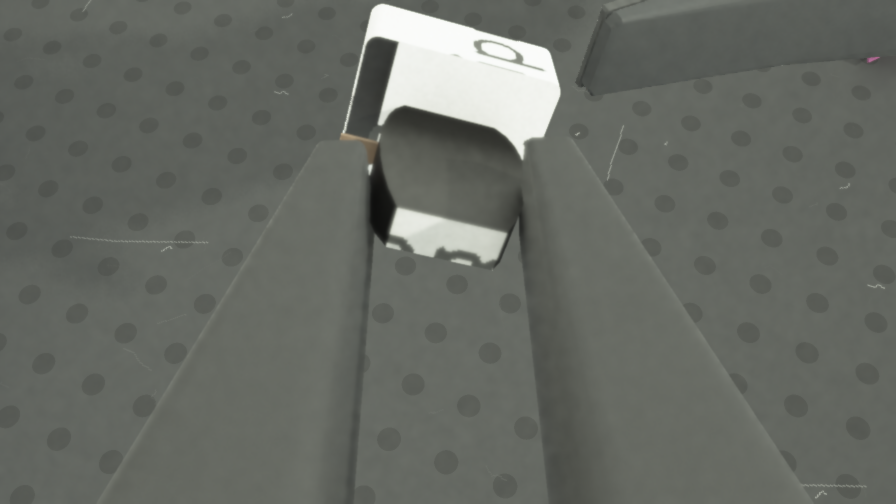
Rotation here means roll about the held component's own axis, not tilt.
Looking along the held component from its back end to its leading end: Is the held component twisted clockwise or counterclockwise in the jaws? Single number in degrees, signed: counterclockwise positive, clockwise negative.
-17
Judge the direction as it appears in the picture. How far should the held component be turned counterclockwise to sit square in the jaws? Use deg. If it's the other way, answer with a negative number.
17
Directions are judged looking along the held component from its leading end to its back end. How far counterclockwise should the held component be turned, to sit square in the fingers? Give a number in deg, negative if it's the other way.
-17
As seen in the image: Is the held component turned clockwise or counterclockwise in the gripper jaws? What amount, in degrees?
17° clockwise
